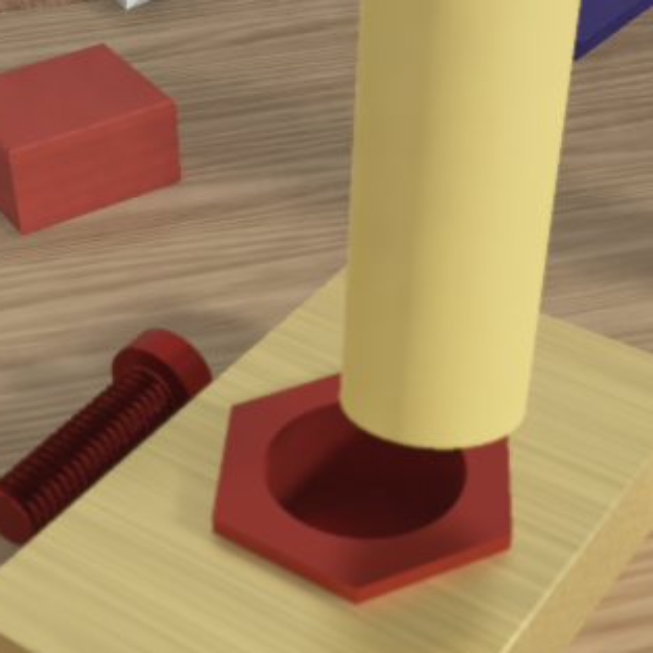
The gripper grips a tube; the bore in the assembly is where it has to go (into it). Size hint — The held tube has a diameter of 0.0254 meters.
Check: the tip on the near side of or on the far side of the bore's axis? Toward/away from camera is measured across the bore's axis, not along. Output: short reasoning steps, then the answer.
Tip at (432, 401), bore at (364, 466)
Gap along the axis ≈ 18.5 mm
Pushed straight in, it lands at (424, 497)
Its miss has a component of 27.7 px to the near side
Scale that way ≈ 4.61 px/mm
Offset = 27.7 / 4.61 = 6.0 mm
Answer: near side
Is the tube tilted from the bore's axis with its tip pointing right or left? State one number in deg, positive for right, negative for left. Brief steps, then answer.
Tip at (432, 401)
50 mm back along its center line: (466, 29)
If it were straight, that would be at (461, 60)
The difference has a component of 5.1 px right
At about 8.73 px/mm, that's 5.1 / 8.73 = 0.6 mm
Its back end leans asin(0.6 / 50) = 1° that way, so its tip points left
Answer: -1
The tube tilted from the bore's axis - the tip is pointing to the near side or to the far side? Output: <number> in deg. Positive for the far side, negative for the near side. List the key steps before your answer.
If it were straight, the tube would be seen about 50° from end-on
It's seen about 62° from end-on
Its back end leans 62 - 50 = 12° to the far side, so its tip points to the near side
Answer: -12
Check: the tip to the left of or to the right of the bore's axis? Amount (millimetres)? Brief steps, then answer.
Tip at (432, 401), bore at (364, 466)
Gap along the axis ≈ 18.5 mm
Pushed straight in, it lands at (424, 497)
Its miss has a component of 61.2 px right
Scale that way ≈ 6.74 px/mm
Offset = 61.2 / 6.74 = 9.1 mm
Answer: right, 9.1 mm
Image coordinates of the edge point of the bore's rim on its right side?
(467, 472)
